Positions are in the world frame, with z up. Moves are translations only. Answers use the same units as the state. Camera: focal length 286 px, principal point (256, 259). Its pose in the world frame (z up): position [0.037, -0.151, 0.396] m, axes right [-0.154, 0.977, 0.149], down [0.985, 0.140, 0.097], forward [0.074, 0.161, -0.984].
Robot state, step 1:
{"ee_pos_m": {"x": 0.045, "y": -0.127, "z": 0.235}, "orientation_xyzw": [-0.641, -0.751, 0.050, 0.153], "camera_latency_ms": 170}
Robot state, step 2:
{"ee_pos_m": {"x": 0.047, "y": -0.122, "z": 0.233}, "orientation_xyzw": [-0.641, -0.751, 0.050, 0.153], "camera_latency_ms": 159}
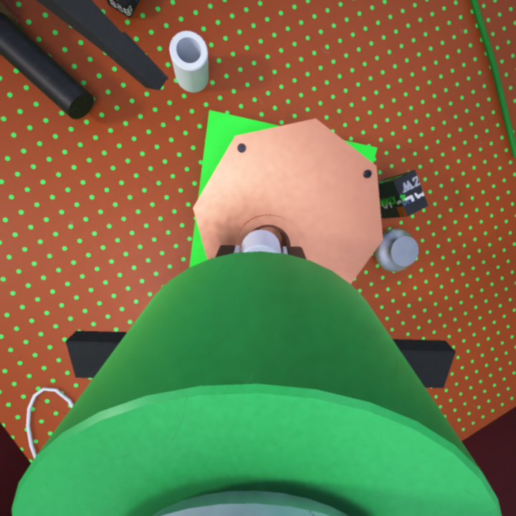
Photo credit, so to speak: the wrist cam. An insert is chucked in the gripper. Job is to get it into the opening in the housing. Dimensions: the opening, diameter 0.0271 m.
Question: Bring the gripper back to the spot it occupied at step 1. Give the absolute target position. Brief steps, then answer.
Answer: Now at {"x": 0.047, "y": -0.122, "z": 0.233}
Move by {"x": -0.002, "y": -0.005, "z": 0.002}
x: 0.047 - 0.002 = 0.045
y: -0.122 - 0.005 = -0.127
z: 0.233 + 0.002 = 0.235
Final answer: {"x": 0.045, "y": -0.127, "z": 0.235}
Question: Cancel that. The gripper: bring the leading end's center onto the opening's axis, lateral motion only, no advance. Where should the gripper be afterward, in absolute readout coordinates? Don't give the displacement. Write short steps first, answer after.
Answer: Now at {"x": 0.047, "y": -0.122, "z": 0.233}
Move by {"x": 0.000, "y": 0.005, "z": 0.000}
x: 0.047 + 0.000 = 0.047
y: -0.122 + 0.005 = -0.117
z: 0.233 + 0.000 = 0.233
Final answer: {"x": 0.047, "y": -0.117, "z": 0.233}
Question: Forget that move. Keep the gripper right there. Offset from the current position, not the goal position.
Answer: {"x": 0.000, "y": 0.000, "z": 0.000}
